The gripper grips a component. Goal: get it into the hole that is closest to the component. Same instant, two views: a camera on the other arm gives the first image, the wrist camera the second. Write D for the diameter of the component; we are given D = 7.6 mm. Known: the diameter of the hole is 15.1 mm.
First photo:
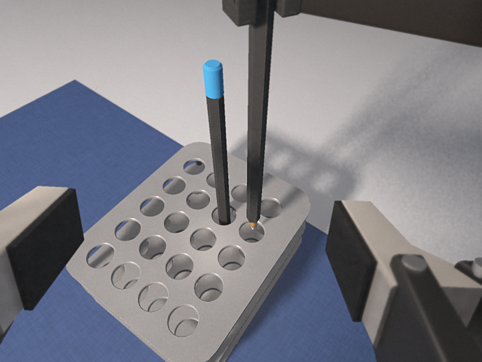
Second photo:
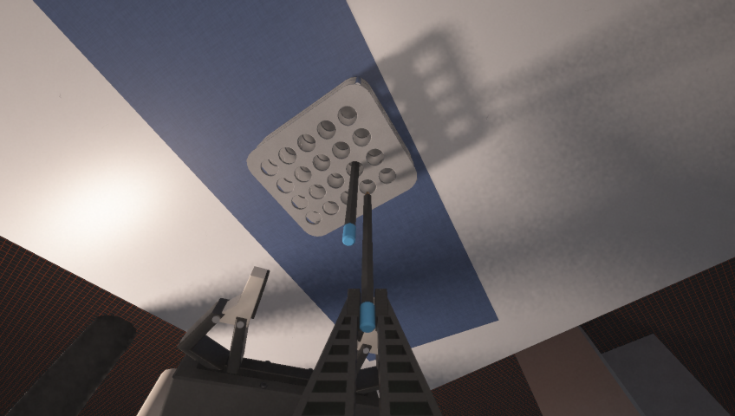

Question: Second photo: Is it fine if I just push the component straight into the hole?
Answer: Yes. It's lined up and straight, so push it straight in.

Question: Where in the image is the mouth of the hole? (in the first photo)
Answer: (252, 231)

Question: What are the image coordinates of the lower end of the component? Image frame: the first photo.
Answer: (252, 228)

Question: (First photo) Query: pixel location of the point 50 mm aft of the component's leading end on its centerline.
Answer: (255, 172)

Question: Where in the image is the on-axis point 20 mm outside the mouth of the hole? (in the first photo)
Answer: (252, 212)

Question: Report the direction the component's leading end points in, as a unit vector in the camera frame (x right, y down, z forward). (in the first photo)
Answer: [0.01, 0.64, 0.77]

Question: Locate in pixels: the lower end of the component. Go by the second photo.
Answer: (367, 191)

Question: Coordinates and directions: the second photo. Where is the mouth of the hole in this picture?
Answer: (367, 187)

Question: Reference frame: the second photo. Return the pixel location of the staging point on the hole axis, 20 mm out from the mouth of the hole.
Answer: (367, 198)

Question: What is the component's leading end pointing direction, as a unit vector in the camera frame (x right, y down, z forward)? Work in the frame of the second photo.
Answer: [0.00, -0.52, 0.86]

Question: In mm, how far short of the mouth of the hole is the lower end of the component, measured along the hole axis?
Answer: 4.7 mm

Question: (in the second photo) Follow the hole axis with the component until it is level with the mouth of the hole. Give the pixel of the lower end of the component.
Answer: (367, 188)

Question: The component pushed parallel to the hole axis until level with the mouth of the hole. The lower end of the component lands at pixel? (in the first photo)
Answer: (252, 233)
